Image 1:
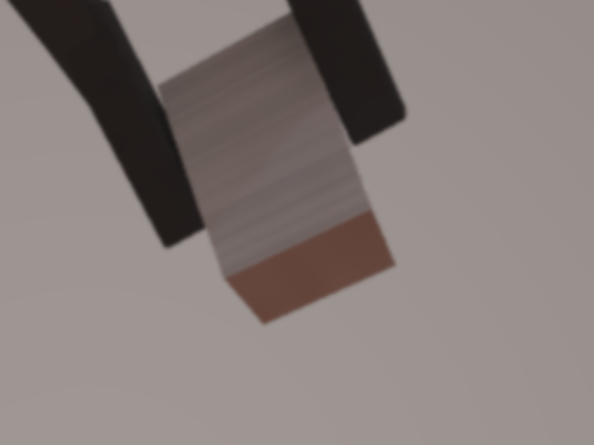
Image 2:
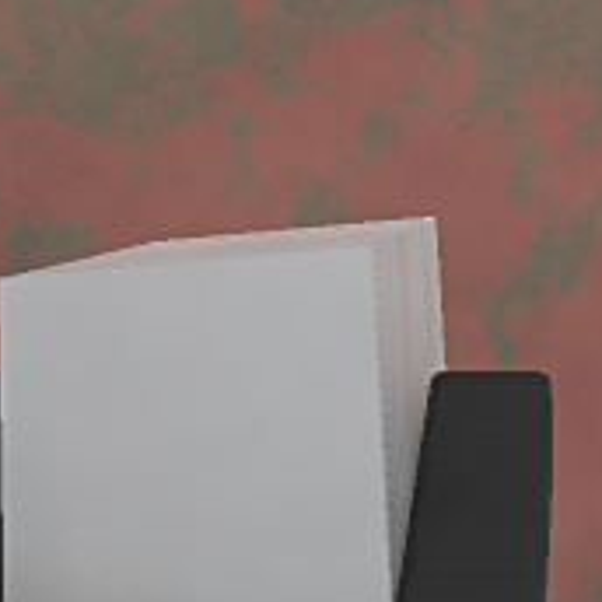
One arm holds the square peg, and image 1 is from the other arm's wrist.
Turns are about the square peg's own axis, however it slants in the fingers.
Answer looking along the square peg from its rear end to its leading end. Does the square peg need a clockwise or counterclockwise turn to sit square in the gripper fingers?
clockwise
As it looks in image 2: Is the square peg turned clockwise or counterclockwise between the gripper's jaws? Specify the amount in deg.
counterclockwise, 5°
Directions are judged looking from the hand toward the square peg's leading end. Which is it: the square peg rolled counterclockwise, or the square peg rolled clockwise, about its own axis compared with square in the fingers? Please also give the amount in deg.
counterclockwise, 5°
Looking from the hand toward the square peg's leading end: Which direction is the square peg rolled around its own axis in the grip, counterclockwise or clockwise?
counterclockwise
